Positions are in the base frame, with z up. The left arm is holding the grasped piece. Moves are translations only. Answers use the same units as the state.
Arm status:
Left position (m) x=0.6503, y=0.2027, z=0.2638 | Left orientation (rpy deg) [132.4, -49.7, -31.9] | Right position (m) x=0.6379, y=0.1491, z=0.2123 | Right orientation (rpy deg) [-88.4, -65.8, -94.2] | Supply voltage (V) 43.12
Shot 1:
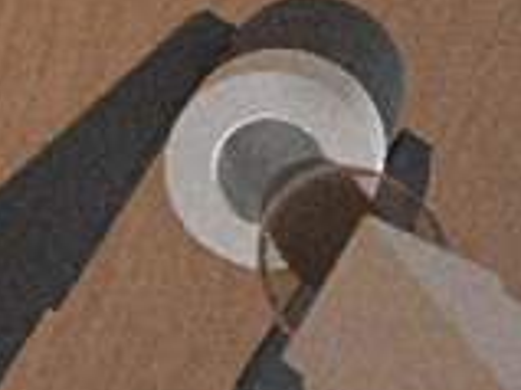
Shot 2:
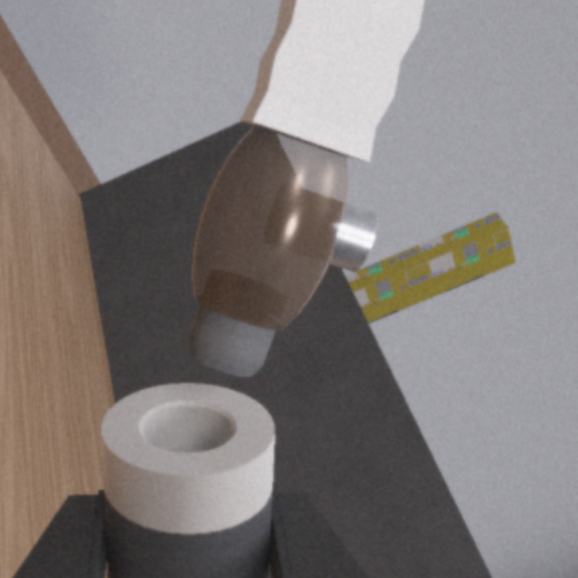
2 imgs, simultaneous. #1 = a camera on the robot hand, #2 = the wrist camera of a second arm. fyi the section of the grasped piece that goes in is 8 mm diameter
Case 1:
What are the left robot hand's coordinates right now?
x=0.6503, y=0.2027, z=0.2638
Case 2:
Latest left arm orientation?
[132.4, -49.7, -31.9]
